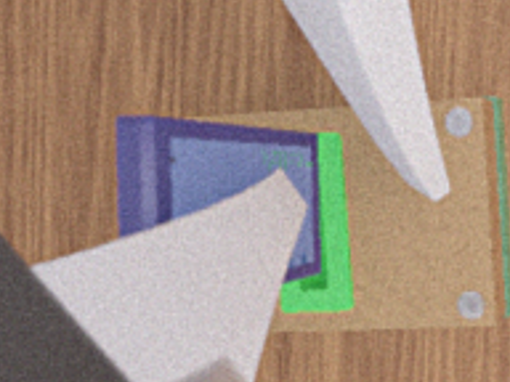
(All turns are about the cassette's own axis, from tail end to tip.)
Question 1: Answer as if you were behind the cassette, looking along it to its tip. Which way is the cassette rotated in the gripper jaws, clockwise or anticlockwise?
clockwise
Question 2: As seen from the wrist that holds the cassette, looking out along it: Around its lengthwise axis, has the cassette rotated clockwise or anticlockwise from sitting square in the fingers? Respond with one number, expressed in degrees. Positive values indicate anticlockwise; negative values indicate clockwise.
-27
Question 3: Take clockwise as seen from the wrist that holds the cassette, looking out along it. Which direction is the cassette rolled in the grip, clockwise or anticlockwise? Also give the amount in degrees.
clockwise, 27°
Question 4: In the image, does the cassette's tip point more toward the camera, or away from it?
away
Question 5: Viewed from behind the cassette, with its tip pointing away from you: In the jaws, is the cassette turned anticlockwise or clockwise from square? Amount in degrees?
clockwise, 27°
